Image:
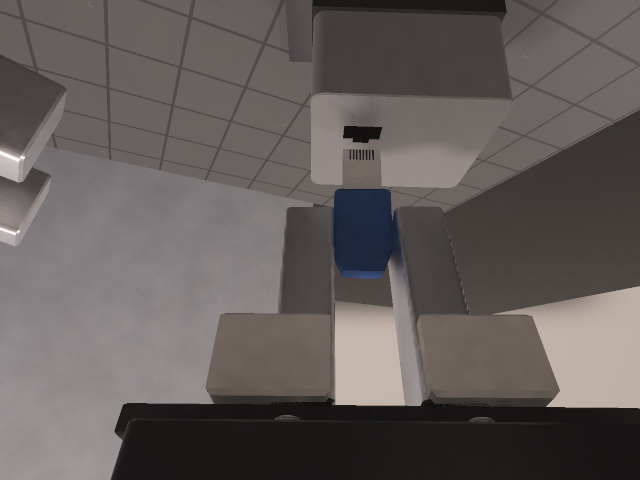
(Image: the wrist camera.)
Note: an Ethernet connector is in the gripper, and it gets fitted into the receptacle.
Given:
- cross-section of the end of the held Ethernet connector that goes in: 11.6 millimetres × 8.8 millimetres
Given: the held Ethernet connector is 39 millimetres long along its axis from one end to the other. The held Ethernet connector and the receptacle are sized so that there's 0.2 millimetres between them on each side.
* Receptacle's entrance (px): [362, 132]
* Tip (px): [360, 154]
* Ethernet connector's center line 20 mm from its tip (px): [361, 212]
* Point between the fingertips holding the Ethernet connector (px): [361, 233]
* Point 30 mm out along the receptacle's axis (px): [363, 219]
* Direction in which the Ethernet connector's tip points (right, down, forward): [0.02, -0.94, 0.34]
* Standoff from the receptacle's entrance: 7.1 mm
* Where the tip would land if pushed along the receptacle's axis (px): [360, 134]
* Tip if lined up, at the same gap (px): [362, 152]
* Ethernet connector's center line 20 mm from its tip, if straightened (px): [361, 212]

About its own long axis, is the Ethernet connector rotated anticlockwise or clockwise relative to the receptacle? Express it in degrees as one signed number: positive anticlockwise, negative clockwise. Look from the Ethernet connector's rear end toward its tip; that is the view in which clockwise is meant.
+2
